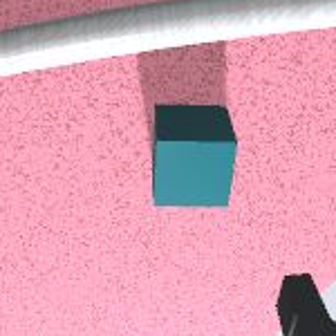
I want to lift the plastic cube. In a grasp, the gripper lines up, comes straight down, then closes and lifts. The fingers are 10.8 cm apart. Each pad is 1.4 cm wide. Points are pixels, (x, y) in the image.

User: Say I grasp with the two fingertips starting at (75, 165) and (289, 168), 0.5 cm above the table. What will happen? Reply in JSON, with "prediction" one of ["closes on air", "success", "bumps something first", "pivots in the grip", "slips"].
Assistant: {"prediction": "success"}
